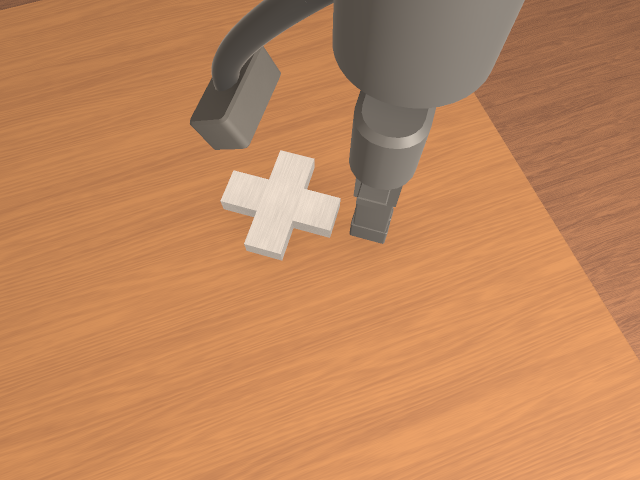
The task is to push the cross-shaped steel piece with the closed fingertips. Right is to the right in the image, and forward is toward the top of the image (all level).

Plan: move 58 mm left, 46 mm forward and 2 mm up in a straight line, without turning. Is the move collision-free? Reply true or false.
false
